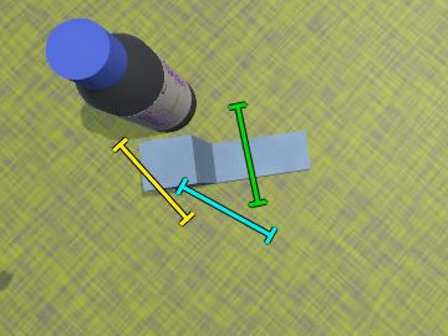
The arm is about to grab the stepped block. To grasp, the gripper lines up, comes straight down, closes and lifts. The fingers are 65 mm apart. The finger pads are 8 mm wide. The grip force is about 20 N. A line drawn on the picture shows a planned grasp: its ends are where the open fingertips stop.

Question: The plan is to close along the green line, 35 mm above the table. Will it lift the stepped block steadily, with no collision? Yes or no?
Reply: No
